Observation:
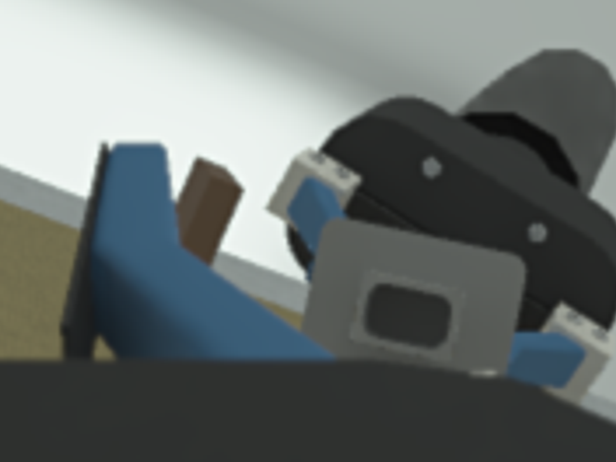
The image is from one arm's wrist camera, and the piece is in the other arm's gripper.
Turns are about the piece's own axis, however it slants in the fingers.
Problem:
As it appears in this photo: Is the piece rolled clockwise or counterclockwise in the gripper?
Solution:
Counterclockwise

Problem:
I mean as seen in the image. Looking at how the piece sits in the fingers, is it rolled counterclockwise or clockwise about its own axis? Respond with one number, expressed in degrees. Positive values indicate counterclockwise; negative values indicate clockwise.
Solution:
20

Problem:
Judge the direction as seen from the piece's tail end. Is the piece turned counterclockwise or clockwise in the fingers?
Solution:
Clockwise
